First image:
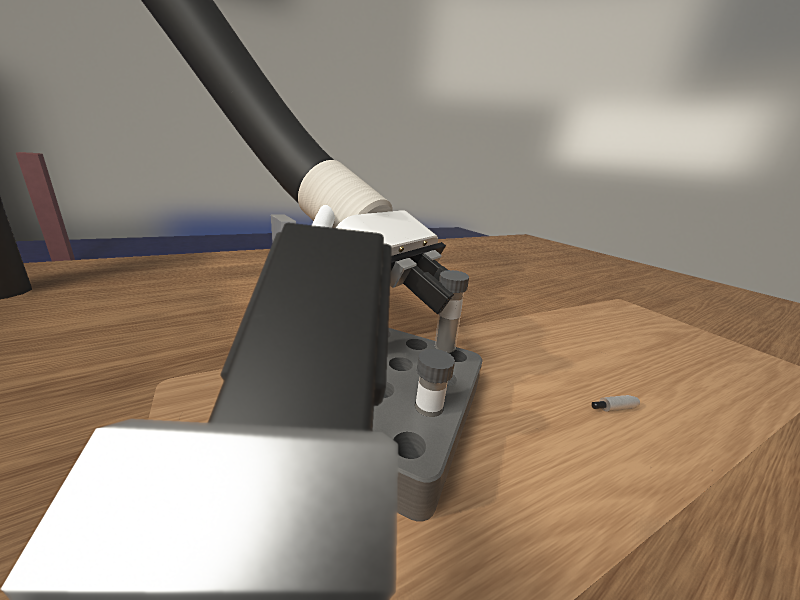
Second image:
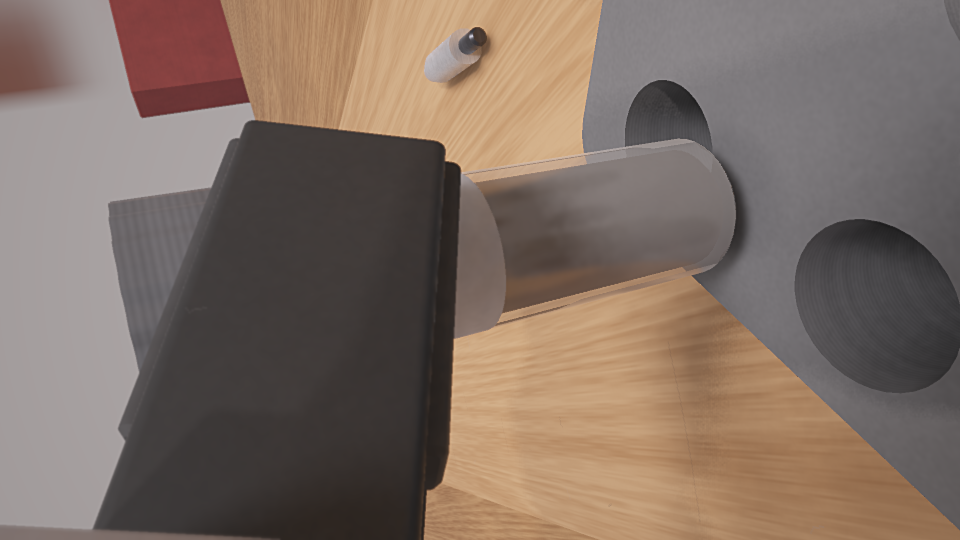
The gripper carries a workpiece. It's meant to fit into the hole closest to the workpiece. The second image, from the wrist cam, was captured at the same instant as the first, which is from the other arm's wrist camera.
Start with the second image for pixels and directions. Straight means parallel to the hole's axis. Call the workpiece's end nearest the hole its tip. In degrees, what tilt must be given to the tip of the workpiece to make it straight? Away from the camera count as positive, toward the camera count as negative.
-3°
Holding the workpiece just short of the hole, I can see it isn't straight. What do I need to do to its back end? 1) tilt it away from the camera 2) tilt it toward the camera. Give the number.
1
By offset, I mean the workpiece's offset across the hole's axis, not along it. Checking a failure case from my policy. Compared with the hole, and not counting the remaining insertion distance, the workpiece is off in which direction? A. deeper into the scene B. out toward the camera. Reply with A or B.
B
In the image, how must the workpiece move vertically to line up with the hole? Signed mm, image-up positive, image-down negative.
+8.0 mm
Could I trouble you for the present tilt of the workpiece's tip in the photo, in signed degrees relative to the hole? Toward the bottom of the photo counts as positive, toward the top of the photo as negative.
+2°
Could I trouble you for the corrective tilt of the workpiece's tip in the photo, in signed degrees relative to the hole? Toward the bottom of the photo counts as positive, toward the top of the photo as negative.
-2°
